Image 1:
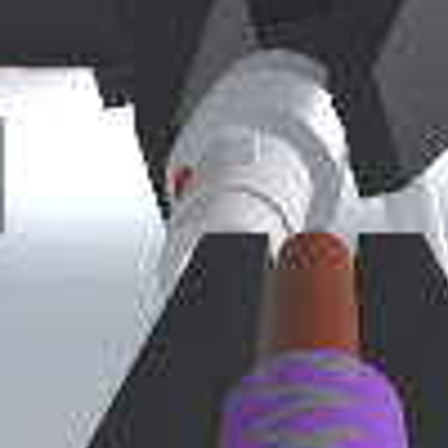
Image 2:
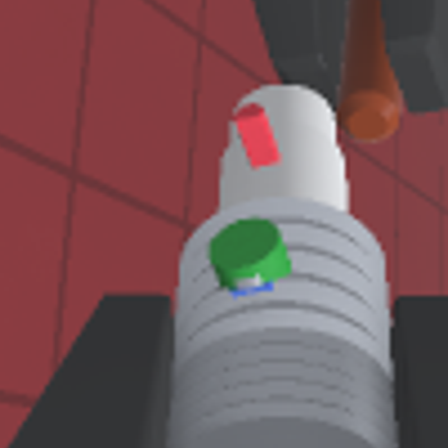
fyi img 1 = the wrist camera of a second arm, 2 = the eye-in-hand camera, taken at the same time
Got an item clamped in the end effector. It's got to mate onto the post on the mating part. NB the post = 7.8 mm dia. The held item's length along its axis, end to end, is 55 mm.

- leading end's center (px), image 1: (216, 277)
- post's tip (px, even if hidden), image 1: (313, 260)
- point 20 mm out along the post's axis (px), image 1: (313, 193)
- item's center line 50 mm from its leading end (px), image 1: (275, 128)
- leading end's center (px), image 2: (283, 125)
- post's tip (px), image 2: (367, 124)
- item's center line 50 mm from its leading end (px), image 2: (282, 444)
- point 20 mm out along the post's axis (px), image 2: (359, 231)
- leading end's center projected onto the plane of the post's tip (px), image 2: (284, 122)
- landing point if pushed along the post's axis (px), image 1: (215, 280)

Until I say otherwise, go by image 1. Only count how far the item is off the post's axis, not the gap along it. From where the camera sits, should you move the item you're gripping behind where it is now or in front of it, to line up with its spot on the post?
In front

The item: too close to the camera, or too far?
Too far

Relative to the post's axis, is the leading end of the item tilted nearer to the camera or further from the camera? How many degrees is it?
further, 2 degrees

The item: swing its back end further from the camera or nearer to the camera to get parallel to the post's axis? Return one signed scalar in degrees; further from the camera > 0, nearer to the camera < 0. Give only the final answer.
2

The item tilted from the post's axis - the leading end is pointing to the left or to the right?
left

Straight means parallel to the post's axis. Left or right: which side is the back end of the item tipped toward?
Right
